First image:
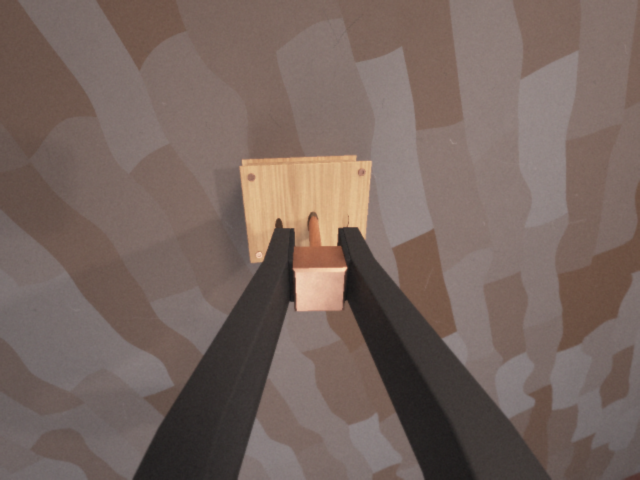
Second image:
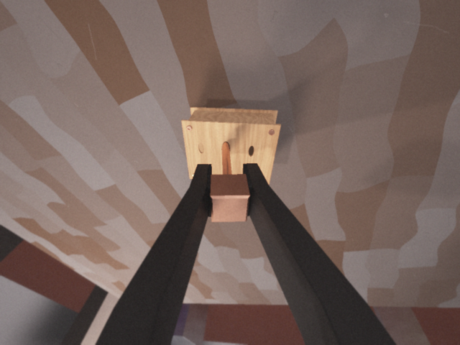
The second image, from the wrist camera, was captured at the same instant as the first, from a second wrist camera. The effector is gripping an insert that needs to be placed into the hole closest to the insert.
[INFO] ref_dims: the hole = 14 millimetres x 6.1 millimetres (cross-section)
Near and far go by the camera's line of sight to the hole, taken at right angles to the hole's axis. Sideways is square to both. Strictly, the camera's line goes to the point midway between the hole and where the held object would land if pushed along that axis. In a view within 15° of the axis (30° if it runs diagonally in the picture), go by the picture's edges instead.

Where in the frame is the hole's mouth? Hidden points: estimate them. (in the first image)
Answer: [312, 223]
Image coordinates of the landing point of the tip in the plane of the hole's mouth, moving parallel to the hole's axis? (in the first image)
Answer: [312, 225]
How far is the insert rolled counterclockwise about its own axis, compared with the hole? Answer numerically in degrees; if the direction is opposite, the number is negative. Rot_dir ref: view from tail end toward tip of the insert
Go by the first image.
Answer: 0
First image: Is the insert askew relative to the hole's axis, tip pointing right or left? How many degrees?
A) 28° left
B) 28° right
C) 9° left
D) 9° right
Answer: D
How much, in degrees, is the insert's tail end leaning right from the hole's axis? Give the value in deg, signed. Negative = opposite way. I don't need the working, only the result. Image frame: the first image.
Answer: -9
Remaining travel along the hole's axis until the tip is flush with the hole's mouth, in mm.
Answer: 2.4 mm
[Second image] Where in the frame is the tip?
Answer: [225, 149]
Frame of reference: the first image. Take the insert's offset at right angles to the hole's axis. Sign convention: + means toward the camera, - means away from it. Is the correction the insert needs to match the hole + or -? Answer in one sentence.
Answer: The correction is +.
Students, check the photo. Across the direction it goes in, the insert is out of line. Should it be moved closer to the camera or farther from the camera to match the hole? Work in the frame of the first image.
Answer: Closer
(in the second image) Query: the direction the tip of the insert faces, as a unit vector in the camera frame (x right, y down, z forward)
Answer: [-0.01, -0.61, 0.79]
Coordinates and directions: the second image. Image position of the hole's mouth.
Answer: [225, 149]
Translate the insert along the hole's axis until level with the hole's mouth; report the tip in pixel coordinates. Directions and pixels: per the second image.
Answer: [225, 148]
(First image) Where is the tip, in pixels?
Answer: [313, 227]
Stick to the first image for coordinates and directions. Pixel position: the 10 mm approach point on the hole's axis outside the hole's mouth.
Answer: [316, 229]
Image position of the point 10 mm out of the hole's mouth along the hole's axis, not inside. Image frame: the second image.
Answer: [224, 156]
